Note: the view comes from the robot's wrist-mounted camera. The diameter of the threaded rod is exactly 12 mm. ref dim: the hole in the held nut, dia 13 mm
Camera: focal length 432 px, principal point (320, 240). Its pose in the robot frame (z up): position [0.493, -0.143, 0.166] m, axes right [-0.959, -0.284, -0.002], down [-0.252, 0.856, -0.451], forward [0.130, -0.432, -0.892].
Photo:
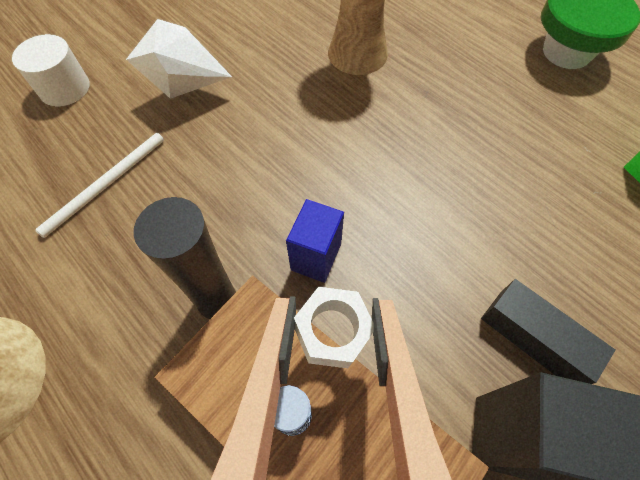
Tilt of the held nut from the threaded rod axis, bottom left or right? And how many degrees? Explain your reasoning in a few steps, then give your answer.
Bottom at (331, 332)
10 mm back along its center line: (335, 323)
If it were straight, that would be at (332, 322)
The difference has a component of 2.6 px right
At about 3.72 px/mm, that's 2.6 / 3.72 = 0.7 mm
Its top leans asin(0.7 / 10) = 4° that way, so its bottom points left
So: 4° left
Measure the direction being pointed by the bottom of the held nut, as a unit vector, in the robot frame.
[0.07, 0.00, -1.00]
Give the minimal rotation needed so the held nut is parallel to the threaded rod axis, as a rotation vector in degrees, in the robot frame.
[0, 4, 0]
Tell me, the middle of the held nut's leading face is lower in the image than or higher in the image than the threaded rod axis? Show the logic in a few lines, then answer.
Bottom at (331, 332), threaded rod at (288, 408)
Gap along the axis ≈ 0.9 mm
Pushed straight on, it lands at (331, 333)
Its miss has a component of 75.0 px up in the image
Scale that way ≈ 3.66 px/mm
Offset = 75.0 / 3.66 = 20.5 mm
So: higher
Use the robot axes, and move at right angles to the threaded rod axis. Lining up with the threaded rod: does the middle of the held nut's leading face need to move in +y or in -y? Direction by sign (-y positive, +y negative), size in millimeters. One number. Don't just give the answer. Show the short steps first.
Move right ≈ -11.9 mm, along [-0.96, -0.28, 0.00]
Move down in the image ≈ 20.5 mm, along [-0.28, 0.96, 0.00]
y: -11.9 × -0.28 + 20.5 × 0.96 = 23.0 mm
So: -23.0
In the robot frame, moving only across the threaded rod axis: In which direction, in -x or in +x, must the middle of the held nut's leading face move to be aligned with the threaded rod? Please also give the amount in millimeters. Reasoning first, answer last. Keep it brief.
Move right ≈ -11.9 mm, along [-0.96, -0.28, 0.00]
Move down in the image ≈ 20.5 mm, along [-0.28, 0.96, 0.00]
x: -11.9 × -0.96 + 20.5 × -0.28 = 5.7 mm
So: 5.7 mm +x
